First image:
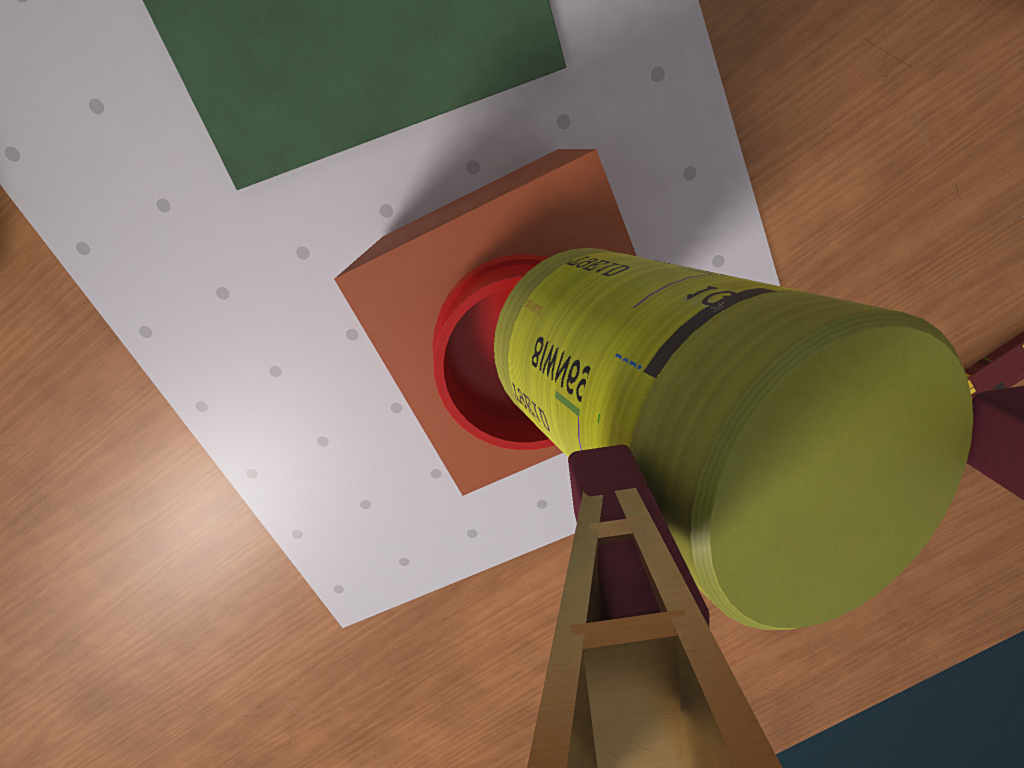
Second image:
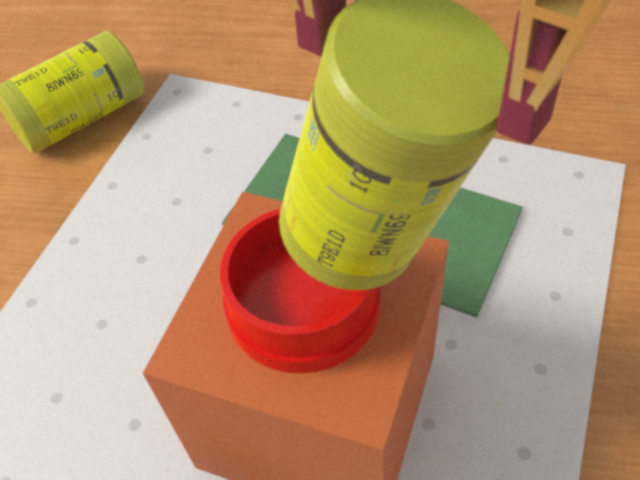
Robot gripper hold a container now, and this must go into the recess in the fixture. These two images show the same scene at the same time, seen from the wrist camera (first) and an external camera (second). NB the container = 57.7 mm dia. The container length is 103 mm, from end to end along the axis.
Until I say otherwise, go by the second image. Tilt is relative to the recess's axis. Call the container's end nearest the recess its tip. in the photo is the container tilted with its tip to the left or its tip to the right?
left

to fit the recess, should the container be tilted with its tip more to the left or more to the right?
right

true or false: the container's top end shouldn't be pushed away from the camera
false

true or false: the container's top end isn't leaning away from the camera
true

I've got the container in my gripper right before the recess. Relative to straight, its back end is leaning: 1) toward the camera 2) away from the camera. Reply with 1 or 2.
1

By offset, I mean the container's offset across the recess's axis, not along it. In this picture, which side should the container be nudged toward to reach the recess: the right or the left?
It should be nudged toward the left.

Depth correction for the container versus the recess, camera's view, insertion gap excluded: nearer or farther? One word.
nearer

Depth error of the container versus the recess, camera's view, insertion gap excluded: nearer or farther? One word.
farther
